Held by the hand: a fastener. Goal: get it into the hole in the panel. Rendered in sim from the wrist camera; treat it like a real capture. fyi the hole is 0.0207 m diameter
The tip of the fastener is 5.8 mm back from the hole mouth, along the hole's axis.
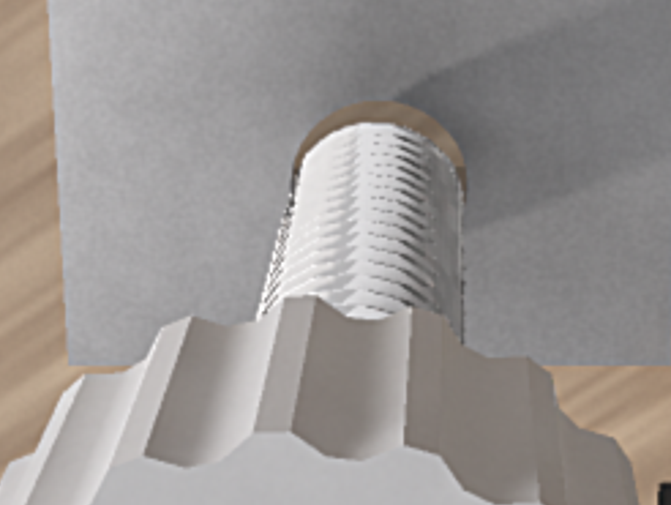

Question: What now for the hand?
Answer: It's lined up and straight, so slide it straight in.
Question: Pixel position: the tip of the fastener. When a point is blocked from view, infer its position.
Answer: (376, 201)
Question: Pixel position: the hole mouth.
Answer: (379, 185)
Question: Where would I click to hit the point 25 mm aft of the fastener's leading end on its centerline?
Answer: (365, 292)
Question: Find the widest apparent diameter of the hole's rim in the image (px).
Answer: 177 px
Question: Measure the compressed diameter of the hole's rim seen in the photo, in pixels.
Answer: 166 px
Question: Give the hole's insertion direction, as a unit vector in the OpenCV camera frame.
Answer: [0.01, -0.22, 0.98]
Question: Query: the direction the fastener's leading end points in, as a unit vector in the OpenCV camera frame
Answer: [0.01, -0.22, 0.98]
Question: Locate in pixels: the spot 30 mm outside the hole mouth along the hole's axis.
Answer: (365, 290)
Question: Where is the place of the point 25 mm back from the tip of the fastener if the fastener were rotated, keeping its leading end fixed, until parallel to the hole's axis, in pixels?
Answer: (365, 292)
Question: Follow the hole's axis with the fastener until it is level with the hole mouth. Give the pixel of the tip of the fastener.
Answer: (379, 183)
